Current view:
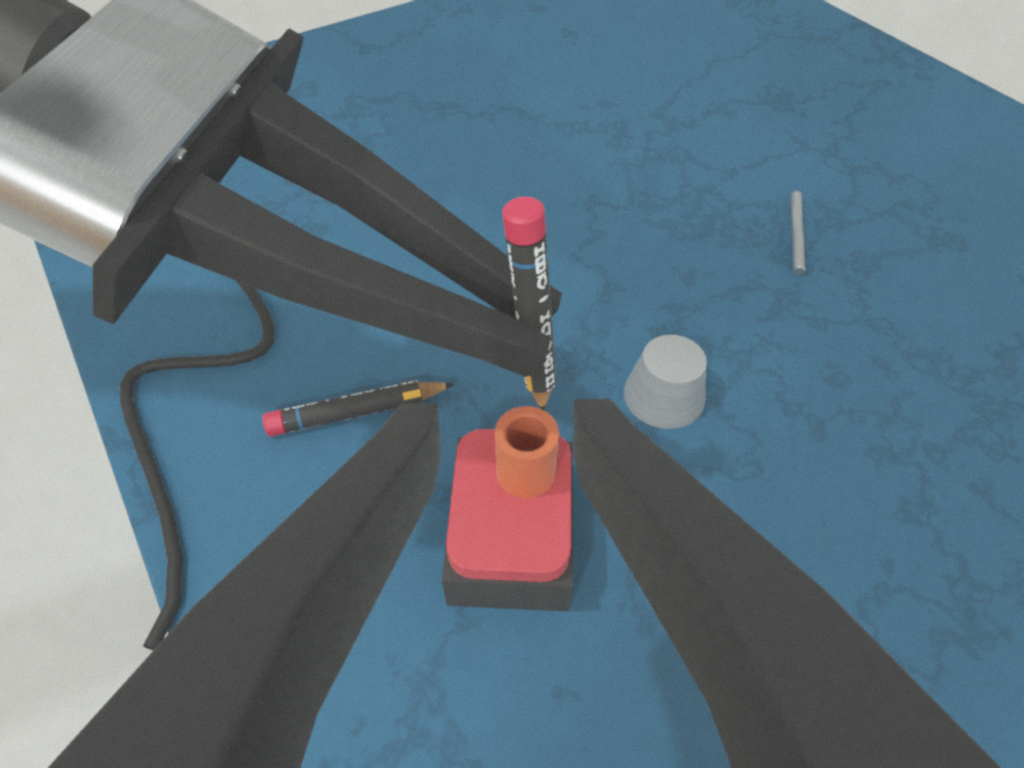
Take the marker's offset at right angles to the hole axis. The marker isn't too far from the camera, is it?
Yes, it is.
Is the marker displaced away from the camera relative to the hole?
Yes
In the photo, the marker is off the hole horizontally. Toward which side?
The right side
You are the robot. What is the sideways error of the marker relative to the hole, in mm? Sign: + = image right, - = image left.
+6.2 mm
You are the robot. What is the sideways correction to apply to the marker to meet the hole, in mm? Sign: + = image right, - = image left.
-6.2 mm
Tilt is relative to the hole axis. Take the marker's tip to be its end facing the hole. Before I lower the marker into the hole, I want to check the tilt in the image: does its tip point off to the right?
Yes
